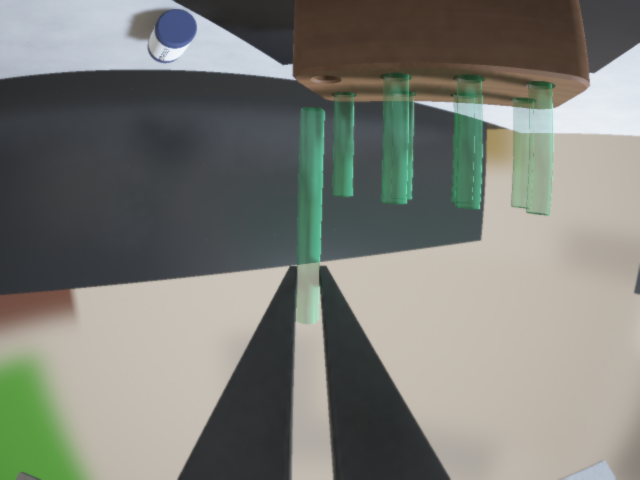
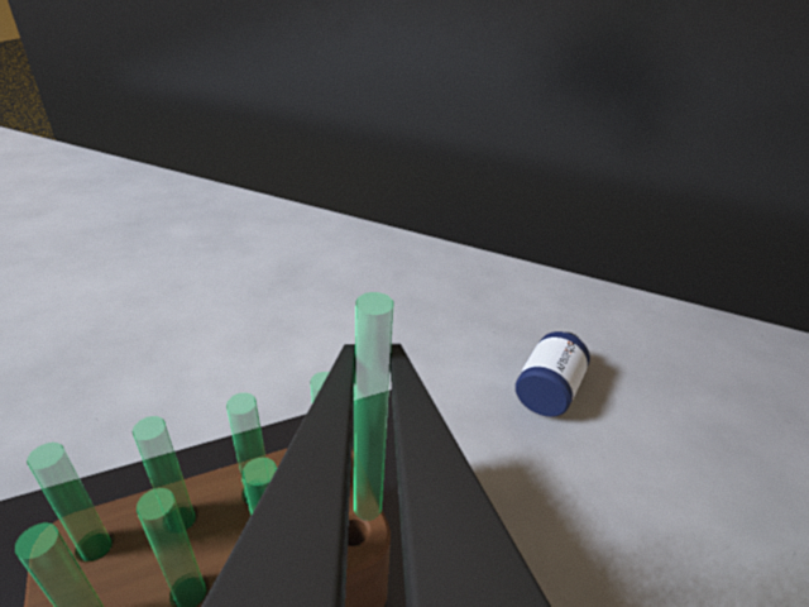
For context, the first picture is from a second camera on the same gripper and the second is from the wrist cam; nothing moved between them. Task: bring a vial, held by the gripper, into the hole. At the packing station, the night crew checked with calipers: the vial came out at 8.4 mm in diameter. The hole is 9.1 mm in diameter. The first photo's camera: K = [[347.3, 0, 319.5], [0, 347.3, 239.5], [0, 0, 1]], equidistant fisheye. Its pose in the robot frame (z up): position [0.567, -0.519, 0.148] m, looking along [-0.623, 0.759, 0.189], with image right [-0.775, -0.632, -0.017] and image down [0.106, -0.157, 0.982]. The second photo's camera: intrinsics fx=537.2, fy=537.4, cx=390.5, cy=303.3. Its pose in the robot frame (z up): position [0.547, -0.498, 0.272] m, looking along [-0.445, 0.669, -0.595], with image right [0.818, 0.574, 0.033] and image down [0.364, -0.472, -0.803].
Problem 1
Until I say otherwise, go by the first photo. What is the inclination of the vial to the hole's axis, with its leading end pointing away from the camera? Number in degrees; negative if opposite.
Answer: 0

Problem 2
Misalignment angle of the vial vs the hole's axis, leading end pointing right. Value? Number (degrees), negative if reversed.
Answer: 1

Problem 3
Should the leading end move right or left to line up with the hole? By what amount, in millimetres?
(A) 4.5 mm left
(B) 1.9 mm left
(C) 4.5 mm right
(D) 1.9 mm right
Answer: C

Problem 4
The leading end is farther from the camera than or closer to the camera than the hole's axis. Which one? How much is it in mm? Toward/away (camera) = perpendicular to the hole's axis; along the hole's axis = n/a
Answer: Farther, 0.3 mm

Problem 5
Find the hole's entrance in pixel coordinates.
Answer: (325, 79)

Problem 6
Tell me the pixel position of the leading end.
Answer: (312, 109)

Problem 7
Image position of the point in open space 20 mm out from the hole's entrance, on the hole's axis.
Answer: (325, 134)

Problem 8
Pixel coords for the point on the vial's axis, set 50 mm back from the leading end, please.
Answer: (308, 249)

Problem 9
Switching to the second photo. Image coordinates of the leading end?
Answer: (367, 509)

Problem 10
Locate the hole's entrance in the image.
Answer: (353, 530)

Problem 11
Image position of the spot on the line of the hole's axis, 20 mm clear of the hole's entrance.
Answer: (352, 493)

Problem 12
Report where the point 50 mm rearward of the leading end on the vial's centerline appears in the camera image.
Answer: (371, 392)

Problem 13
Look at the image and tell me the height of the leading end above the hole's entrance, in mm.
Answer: 10.9 mm

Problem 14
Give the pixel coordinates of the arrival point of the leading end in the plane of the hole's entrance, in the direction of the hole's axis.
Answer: (367, 529)

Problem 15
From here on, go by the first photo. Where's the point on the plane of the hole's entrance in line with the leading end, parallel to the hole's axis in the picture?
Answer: (313, 79)
